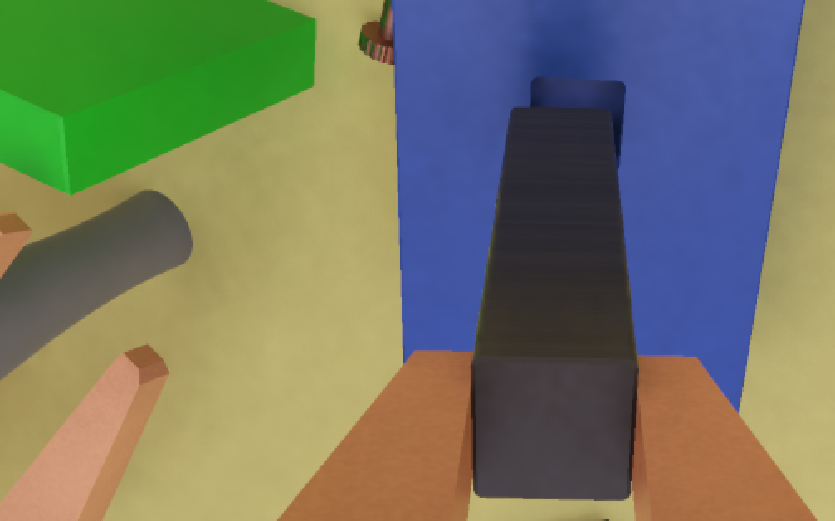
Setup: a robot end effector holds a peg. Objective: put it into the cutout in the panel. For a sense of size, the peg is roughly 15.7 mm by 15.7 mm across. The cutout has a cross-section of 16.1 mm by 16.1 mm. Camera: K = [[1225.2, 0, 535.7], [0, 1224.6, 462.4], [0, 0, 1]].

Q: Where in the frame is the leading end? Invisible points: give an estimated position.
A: [559, 156]
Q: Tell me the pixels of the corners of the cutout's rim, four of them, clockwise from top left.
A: [530, 76], [626, 81], [619, 172], [527, 167]
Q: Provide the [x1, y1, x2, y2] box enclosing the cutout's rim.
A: [527, 76, 626, 172]
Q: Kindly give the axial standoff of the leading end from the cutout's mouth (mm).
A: 20.4
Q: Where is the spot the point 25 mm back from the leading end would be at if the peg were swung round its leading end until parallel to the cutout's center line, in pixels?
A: [555, 224]
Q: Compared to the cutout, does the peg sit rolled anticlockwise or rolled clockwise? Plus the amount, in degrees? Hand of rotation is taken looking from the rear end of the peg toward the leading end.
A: 1.5 degrees anticlockwise
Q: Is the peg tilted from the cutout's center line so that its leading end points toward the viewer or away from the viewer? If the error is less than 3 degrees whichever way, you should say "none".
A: Away
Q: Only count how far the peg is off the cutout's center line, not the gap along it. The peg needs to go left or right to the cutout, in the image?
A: Right
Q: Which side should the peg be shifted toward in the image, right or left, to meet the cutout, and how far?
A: Right, 2.5 mm
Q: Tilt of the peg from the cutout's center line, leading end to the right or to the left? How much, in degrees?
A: 0.6 degrees left
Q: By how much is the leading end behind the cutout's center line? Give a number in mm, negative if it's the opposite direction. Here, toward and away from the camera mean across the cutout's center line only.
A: -2.4
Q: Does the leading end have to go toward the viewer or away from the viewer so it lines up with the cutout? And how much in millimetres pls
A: 2.4 mm away
